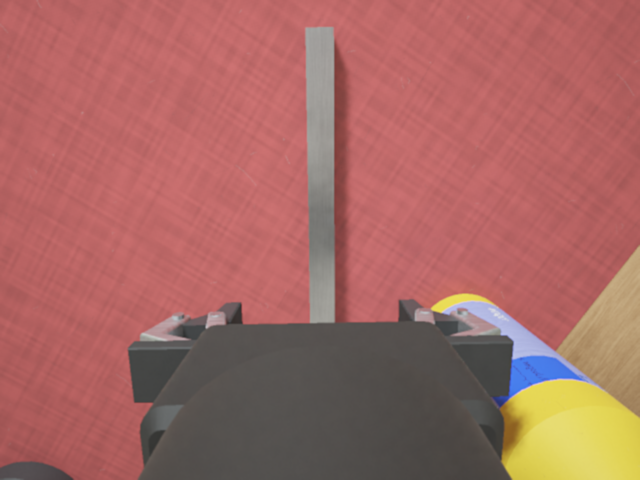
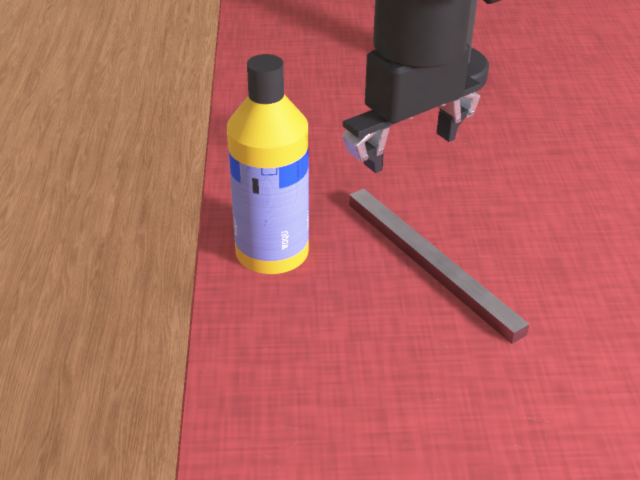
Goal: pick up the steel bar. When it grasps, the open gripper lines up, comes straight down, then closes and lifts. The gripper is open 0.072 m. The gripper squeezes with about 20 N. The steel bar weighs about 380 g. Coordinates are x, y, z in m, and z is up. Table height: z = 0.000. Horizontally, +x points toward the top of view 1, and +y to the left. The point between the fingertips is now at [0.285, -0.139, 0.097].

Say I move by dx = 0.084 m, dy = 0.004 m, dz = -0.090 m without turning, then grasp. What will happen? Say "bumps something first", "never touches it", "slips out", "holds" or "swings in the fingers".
holds

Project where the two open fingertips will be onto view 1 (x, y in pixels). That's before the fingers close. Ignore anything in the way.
[258, 143] and [369, 141]

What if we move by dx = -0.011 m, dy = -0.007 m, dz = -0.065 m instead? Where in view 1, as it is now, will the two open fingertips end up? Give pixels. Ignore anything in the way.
[274, 295] and [387, 293]

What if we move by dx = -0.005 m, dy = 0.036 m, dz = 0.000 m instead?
[166, 329] and [321, 326]

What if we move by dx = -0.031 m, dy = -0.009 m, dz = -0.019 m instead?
[268, 359] and [405, 357]

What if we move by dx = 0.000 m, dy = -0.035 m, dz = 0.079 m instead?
[320, 436] and [596, 431]
